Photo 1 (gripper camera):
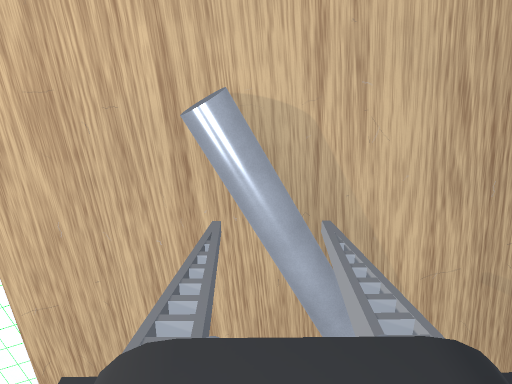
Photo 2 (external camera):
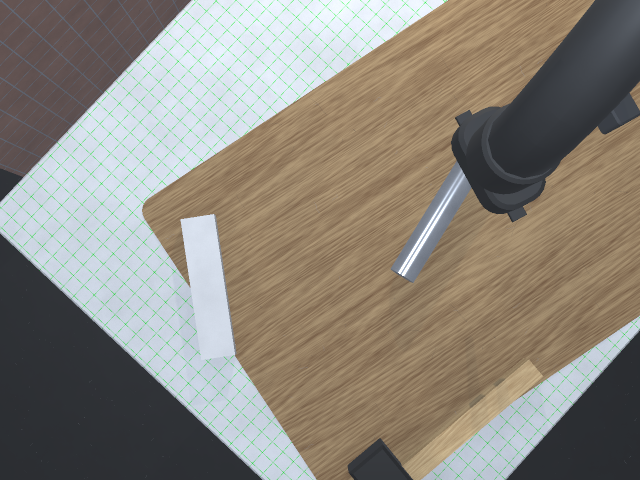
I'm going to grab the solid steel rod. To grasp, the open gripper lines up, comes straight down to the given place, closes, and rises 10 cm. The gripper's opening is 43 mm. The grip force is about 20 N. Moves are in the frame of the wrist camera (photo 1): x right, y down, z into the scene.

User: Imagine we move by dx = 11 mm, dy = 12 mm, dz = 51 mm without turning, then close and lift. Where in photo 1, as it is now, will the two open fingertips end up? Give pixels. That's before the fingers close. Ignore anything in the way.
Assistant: (249, 240) and (327, 240)

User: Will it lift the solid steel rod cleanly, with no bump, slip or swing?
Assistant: No.
